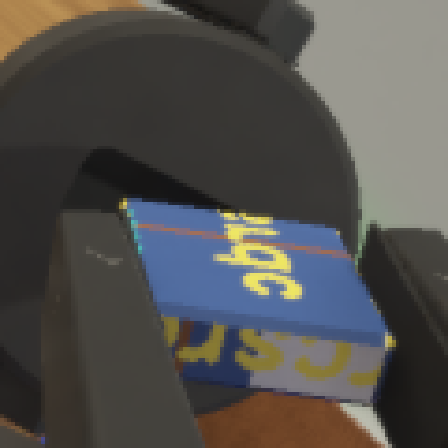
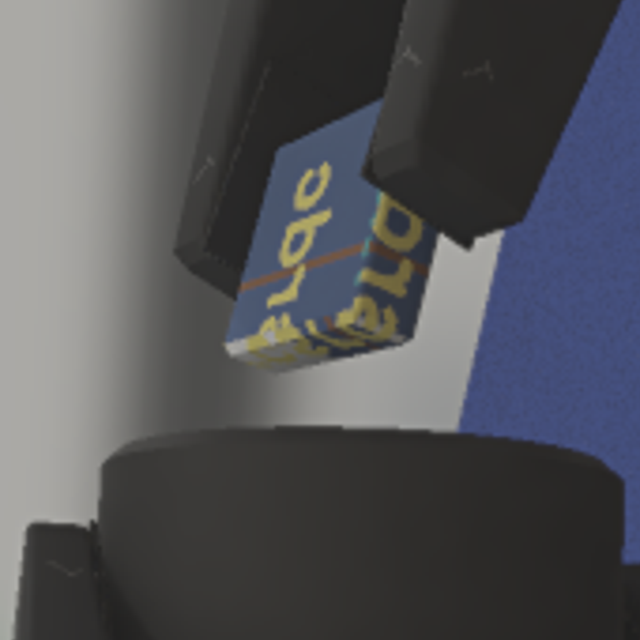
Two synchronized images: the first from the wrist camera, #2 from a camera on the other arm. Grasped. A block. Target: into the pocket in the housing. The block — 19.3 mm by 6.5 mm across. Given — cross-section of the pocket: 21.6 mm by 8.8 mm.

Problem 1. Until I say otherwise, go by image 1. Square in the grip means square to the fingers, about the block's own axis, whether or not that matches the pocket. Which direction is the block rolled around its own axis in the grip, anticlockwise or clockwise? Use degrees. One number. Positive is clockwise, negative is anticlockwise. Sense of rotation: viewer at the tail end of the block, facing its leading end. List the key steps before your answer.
Across its leading end, its midline runs from (123, 228) to (320, 256)
Square in the fingers, that would run from (123, 233) to (321, 251)
So it's rolled about 3° clockwise
Answer: 3
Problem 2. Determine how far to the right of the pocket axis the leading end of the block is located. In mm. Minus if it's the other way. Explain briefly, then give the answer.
Leading end at (222, 242), pocket at (173, 228)
Gap along the axis ≈ 9.8 mm
Pushed straight in, it lands at (200, 219)
Its miss has a component of 26.7 px to the right
Scale that way ≈ 10.4 px/mm
Offset = 26.7 / 10.4 = 2.6 mm
Answer: 2.6
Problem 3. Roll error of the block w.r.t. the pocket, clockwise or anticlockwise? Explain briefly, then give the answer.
Across its leading end, its midline runs from (123, 228) to (320, 256)
Matched to the pocket, that would run from (135, 199) to (307, 283)
So it's rolled about 19° anticlockwise
Answer: Anticlockwise
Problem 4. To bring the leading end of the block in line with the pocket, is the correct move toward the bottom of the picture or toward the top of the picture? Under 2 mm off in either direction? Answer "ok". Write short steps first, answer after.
Leading end at (222, 242), pocket at (173, 228)
Gap along the axis ≈ 9.8 mm
Pushed straight in, it lands at (200, 219)
Its miss has a component of 9.4 px toward the top of the picture
Scale that way ≈ 10.11 px/mm
Offset = 9.4 / 10.11 = 0.9 mm
Answer: ok
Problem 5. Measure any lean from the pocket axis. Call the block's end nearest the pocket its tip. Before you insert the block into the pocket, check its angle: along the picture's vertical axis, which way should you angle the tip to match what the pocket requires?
Down
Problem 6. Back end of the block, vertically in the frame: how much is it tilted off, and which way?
13°, down
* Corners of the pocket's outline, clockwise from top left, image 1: (95, 139), (294, 239), (249, 317), (53, 218)
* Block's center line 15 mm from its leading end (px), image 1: (249, 322)
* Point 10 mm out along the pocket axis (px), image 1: (193, 252)
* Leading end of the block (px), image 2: (310, 350)
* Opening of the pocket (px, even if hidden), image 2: (336, 465)
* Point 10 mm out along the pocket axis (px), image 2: (340, 345)
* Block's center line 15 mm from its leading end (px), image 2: (353, 188)
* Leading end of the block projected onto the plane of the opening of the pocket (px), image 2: (306, 466)
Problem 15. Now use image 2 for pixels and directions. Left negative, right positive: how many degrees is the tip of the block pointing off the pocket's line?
-11°
